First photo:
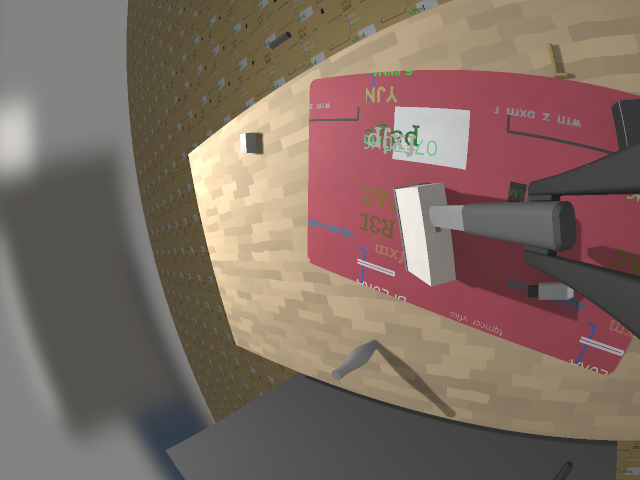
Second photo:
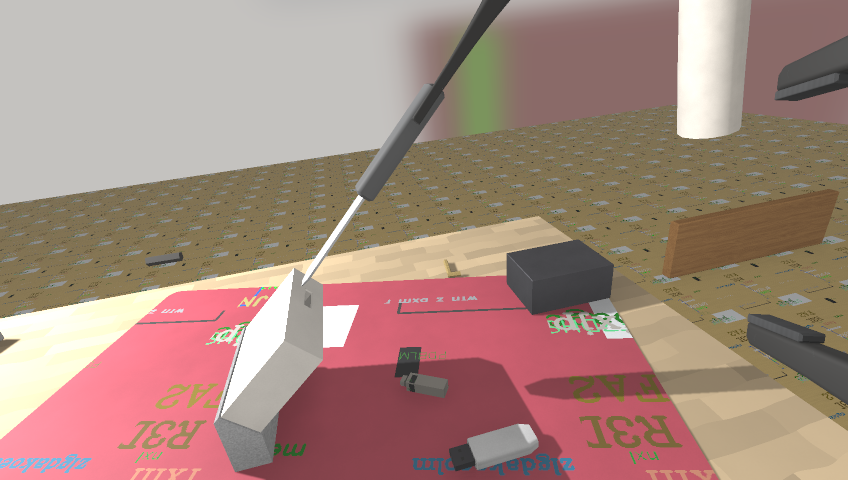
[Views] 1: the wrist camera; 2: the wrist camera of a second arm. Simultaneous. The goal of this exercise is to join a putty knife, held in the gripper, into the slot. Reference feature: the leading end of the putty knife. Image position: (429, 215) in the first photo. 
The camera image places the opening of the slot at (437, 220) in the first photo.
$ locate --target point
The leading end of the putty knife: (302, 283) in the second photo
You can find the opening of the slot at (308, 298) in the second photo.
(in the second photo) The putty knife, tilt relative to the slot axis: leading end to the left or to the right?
right

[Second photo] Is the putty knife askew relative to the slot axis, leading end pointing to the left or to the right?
right

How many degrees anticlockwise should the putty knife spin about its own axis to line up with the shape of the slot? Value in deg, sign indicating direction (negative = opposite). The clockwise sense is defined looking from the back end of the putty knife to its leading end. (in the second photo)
0.7

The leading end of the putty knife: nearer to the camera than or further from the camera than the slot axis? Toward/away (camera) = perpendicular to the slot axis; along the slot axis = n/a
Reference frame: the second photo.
further

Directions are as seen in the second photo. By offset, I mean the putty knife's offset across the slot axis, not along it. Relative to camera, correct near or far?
Near

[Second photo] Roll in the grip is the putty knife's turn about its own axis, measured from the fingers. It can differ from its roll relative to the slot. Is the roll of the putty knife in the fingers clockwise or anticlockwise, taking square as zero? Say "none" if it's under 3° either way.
anticlockwise

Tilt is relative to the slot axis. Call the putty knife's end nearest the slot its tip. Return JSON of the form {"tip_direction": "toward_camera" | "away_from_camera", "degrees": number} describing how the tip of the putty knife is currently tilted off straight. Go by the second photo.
{"tip_direction": "toward_camera", "degrees": 1.7}

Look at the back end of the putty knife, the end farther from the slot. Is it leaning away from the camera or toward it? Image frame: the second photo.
Away
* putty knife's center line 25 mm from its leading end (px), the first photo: (441, 216)
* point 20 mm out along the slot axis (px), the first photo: (448, 222)
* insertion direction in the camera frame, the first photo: [-0.05, -0.14, 0.99]
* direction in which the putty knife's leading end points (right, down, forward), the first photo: [0.02, -0.10, 0.99]
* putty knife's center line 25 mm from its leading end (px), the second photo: (322, 254)
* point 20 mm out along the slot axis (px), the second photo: (326, 276)
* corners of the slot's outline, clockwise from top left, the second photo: (306, 289), (311, 292), (311, 308), (304, 304)
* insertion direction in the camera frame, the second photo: [-0.64, 0.75, 0.17]
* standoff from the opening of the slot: 4 mm
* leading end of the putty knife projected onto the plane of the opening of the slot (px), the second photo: (298, 288)
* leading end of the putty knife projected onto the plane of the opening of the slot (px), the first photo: (427, 215)

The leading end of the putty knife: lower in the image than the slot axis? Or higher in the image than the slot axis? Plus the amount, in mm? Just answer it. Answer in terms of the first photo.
3 mm higher
